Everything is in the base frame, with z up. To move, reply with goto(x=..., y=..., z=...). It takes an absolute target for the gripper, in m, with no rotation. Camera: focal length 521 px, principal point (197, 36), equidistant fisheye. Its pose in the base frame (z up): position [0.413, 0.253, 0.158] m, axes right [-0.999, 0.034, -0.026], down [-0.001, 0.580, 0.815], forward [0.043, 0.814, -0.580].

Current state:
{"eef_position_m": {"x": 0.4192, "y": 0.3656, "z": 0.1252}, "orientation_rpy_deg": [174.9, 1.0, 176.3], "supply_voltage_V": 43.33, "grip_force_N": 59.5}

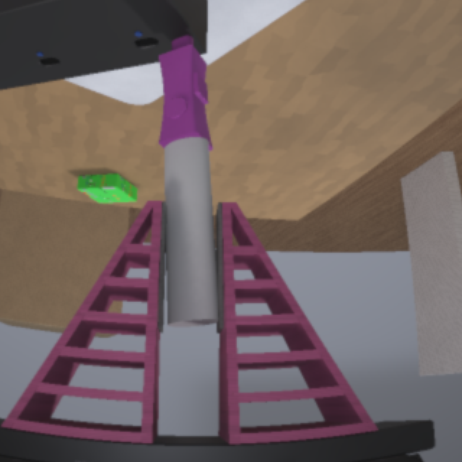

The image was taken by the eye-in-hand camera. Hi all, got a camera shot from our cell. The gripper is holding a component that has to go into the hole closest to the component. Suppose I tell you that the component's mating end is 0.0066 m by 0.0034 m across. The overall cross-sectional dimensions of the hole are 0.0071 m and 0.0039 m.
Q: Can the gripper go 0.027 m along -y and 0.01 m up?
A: goto(x=0.4192, y=0.3386, z=0.1352)
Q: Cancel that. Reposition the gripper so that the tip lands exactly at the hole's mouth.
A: goto(x=0.4297, y=0.3674, z=0.1247)
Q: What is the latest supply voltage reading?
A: 43.33 V
